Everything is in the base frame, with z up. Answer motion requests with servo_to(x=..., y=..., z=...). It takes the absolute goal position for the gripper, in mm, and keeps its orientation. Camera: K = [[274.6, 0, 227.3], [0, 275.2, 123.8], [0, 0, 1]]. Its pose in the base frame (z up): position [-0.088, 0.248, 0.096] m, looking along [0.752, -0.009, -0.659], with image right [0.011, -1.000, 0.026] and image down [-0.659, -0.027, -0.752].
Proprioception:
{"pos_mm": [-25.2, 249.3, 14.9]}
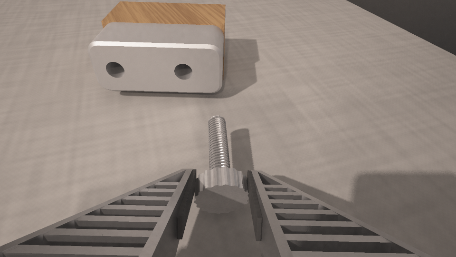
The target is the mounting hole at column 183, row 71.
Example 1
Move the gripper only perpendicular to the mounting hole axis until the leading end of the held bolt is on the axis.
servo_to(x=-25.2, y=268.3, z=19.3)
